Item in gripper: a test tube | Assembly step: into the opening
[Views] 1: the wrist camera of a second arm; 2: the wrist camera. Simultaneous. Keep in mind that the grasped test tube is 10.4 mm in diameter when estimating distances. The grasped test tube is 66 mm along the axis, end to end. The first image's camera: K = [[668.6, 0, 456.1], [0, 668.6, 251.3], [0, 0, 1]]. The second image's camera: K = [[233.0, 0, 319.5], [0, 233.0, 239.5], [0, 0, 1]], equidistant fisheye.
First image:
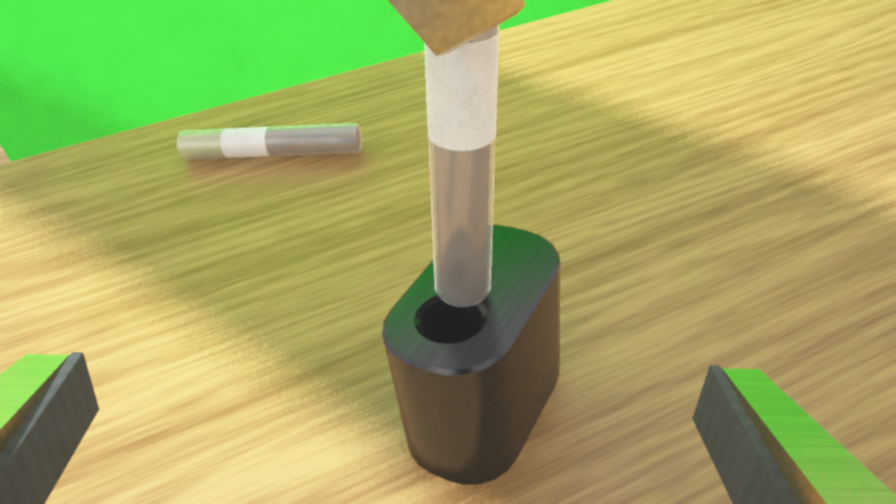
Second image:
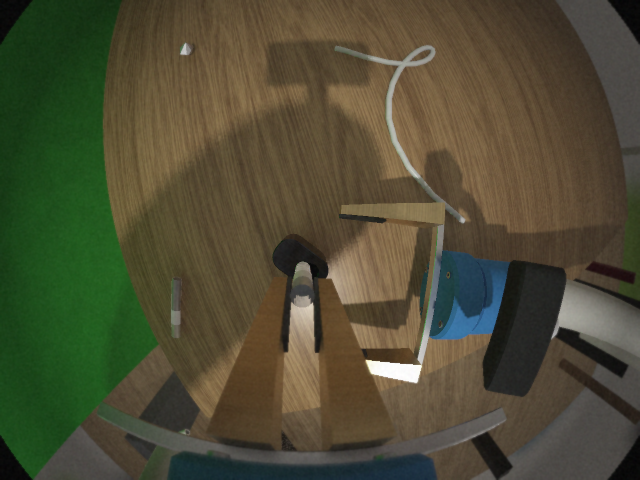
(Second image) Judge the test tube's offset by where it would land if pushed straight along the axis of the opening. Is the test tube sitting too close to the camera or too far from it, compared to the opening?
Too close
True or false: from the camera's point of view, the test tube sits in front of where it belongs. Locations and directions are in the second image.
True
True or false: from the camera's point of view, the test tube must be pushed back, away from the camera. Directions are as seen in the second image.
True
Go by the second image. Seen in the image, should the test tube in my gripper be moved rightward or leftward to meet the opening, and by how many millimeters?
Rightward, 4.9 mm
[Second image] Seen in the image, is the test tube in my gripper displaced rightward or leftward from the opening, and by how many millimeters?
Leftward, 4.9 mm
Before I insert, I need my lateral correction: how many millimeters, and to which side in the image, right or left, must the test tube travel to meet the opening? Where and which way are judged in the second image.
4.9 mm, right
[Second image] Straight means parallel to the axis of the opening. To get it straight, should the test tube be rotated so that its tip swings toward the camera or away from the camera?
Toward the camera
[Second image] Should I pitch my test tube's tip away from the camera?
No.
